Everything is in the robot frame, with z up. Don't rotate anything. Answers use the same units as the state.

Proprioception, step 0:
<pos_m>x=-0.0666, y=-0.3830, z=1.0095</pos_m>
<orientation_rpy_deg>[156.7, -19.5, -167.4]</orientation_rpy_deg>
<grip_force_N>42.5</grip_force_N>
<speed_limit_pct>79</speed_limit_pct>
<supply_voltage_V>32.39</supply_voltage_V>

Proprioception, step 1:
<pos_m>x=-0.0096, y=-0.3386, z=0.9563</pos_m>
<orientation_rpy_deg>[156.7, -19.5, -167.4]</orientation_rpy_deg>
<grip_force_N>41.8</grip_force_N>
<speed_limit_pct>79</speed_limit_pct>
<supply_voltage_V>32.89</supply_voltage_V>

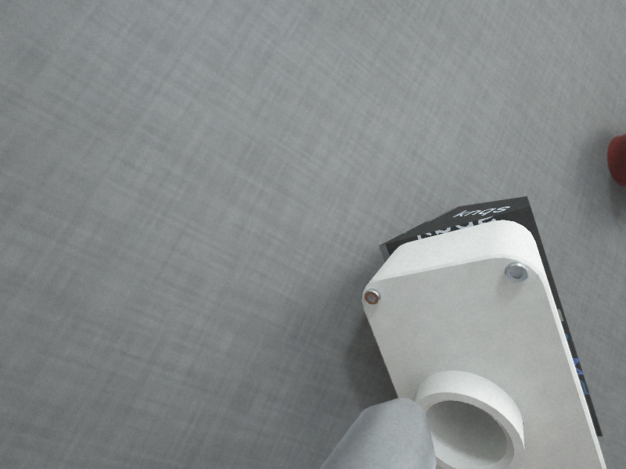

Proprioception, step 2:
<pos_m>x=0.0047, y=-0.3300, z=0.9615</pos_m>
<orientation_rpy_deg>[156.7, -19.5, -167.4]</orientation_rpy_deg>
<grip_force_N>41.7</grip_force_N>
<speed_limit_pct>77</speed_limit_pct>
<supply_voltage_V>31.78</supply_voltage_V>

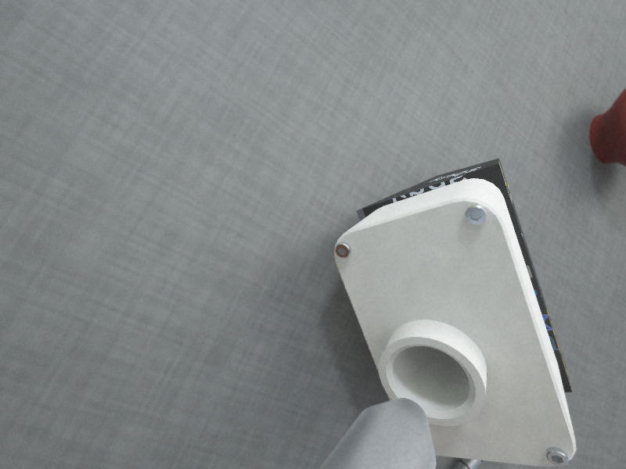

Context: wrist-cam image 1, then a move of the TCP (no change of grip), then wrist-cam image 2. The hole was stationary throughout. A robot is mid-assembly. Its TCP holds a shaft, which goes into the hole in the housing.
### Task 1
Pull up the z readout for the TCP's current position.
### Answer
0.9615 m
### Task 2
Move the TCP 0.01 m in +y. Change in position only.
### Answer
x=0.0000, y=0.0100, z=0.0000
